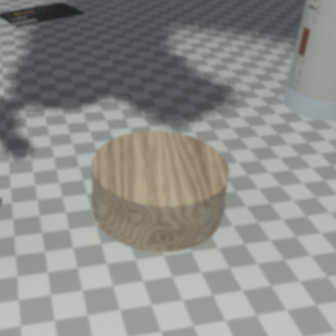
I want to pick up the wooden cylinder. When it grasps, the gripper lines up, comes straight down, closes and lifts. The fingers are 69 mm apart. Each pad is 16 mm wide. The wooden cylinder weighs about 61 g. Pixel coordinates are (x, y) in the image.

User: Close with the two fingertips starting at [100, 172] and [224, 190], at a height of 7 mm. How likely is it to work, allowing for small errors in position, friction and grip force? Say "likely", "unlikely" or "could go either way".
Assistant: could go either way
